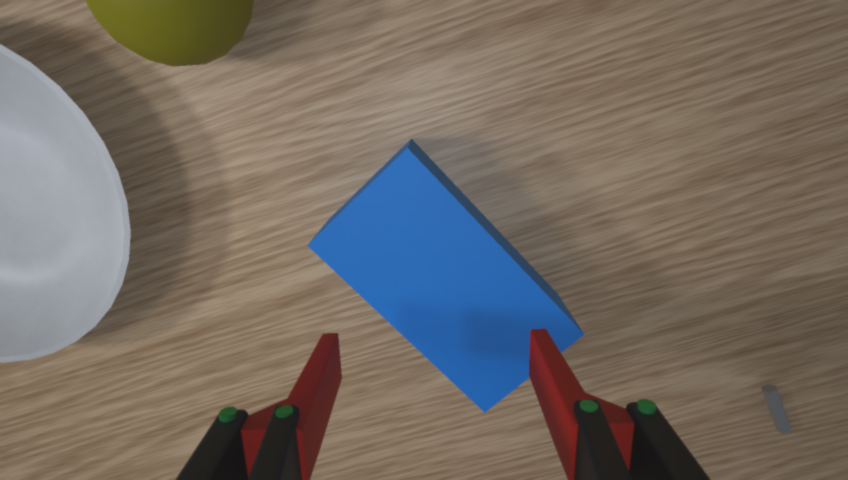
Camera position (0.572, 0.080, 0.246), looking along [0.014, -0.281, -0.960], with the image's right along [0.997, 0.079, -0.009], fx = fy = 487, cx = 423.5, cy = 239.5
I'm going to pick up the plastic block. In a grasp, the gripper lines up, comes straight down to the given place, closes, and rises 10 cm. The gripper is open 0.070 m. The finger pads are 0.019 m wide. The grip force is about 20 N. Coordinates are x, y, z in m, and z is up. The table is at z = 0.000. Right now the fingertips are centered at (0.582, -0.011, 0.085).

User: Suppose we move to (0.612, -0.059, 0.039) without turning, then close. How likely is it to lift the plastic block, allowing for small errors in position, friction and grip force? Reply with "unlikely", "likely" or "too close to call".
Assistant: unlikely
